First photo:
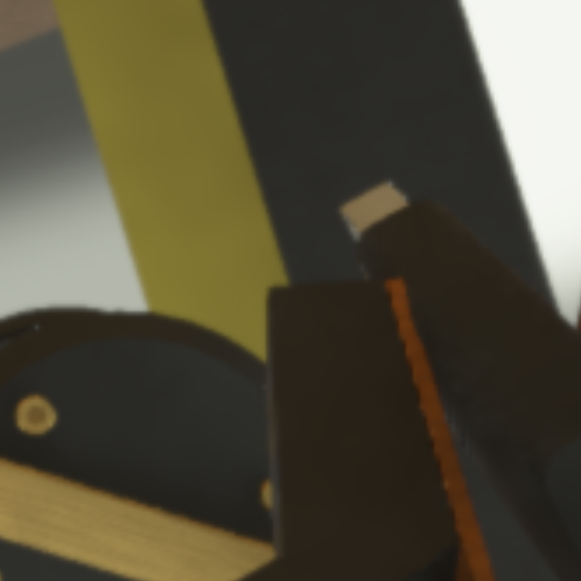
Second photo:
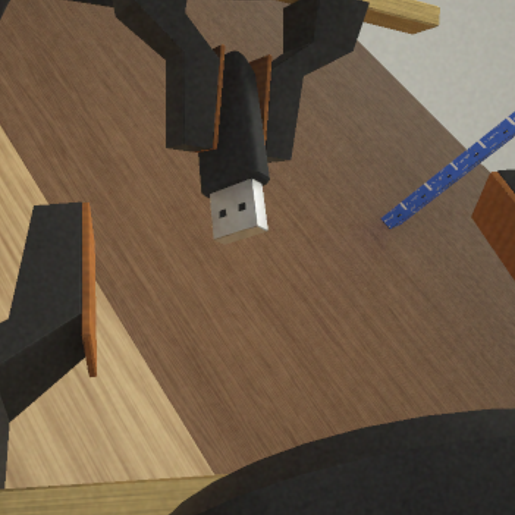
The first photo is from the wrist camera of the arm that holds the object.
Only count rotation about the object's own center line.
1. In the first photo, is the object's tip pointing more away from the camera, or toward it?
away

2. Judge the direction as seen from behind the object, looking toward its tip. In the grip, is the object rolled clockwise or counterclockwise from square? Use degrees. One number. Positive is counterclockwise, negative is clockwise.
25

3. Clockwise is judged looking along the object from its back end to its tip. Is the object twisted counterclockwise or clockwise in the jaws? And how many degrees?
counterclockwise, 25 deg
